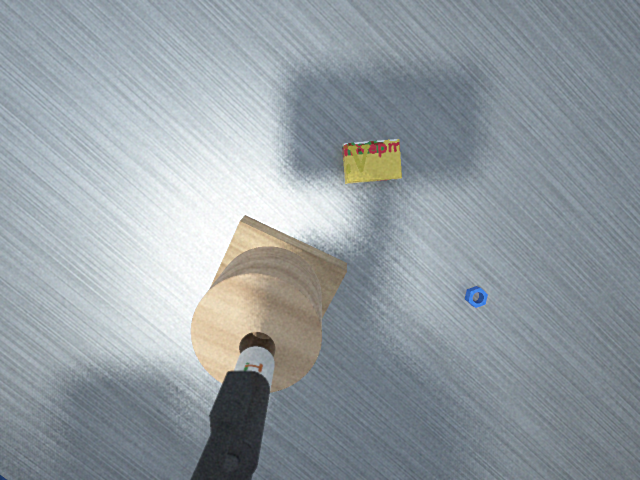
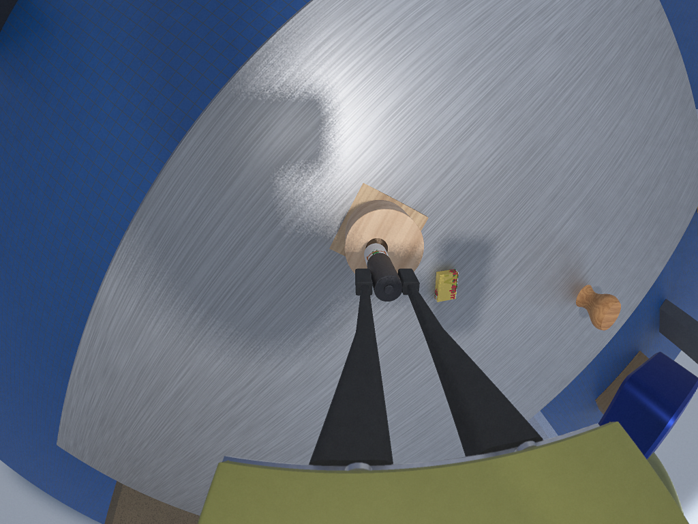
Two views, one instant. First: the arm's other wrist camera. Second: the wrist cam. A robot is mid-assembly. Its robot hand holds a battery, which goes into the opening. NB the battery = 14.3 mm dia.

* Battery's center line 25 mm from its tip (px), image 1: [245, 402]
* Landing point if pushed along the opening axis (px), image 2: [374, 250]
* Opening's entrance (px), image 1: [257, 348]
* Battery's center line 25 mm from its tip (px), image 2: [381, 269]

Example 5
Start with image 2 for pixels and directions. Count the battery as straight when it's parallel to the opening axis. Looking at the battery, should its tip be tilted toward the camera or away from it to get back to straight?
away

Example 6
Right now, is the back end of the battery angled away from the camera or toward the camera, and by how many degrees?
Away from the camera, 3 degrees

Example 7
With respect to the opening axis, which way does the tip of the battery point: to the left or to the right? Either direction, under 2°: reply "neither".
Left

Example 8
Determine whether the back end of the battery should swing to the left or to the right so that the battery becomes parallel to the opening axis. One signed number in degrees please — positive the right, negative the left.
-2
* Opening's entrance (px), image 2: [376, 248]
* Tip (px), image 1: [256, 363]
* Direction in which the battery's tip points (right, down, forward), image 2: [-0.05, -0.36, 0.93]
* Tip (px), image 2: [375, 253]
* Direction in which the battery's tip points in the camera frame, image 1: [-0.03, -0.18, 0.98]
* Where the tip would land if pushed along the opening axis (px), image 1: [259, 352]
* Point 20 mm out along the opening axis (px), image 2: [379, 258]

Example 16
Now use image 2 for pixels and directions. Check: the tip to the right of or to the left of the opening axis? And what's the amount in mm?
1.9 mm left
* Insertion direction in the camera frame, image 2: [0.00, -0.33, 0.94]

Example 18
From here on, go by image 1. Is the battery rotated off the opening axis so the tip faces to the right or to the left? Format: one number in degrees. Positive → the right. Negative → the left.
-1

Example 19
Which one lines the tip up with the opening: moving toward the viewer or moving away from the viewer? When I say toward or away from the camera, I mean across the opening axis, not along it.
Toward

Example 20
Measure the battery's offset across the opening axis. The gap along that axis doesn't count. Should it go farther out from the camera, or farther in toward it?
Farther in toward the camera, 1.4 mm.
